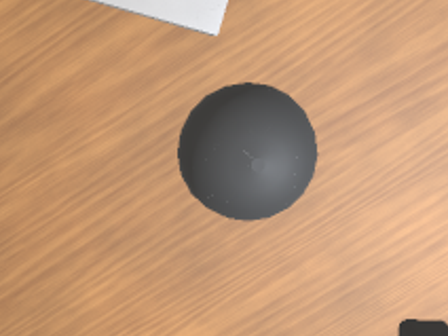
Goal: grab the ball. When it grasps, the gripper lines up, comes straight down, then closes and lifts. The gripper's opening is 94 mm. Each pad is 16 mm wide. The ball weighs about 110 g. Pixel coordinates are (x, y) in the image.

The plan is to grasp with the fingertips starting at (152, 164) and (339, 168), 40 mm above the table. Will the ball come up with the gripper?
Yes.
